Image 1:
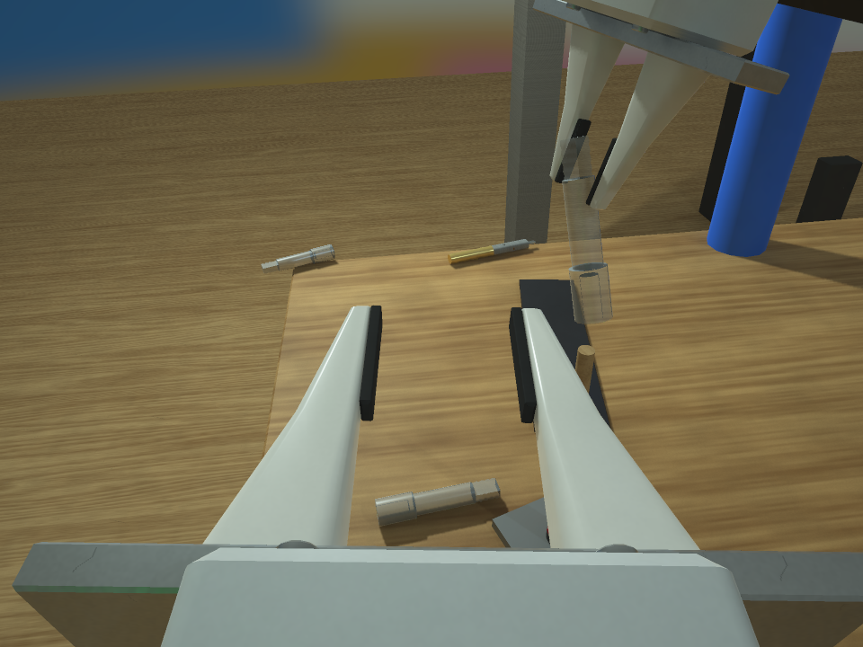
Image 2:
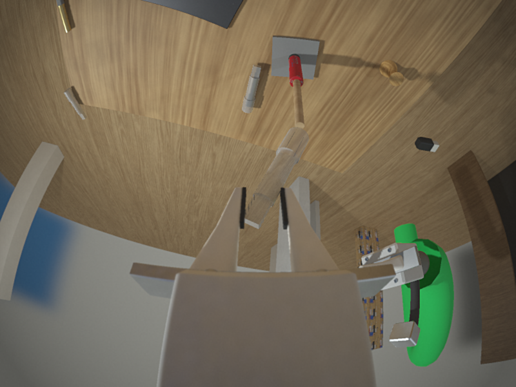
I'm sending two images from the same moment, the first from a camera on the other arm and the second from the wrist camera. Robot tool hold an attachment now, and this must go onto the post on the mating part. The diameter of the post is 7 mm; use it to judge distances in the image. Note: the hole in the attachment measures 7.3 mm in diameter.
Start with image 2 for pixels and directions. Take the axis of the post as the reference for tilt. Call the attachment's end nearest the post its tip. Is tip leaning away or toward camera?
away
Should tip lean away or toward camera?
toward
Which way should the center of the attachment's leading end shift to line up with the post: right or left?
Right
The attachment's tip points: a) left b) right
b
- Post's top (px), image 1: (586, 350)
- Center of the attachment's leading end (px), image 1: (593, 318)
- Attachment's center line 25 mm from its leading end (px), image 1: (586, 257)
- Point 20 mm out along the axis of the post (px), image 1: (592, 309)
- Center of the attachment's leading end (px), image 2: (298, 135)
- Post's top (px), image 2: (299, 125)
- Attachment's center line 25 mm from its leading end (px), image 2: (284, 160)
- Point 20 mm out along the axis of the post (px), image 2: (300, 145)
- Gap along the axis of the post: 13.7 mm
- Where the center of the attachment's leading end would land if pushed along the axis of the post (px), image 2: (297, 122)
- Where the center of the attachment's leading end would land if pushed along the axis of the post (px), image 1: (589, 346)
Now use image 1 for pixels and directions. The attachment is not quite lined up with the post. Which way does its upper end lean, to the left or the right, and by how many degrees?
To the left, 14°
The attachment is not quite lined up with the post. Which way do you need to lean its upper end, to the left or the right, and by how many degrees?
To the right, 14°
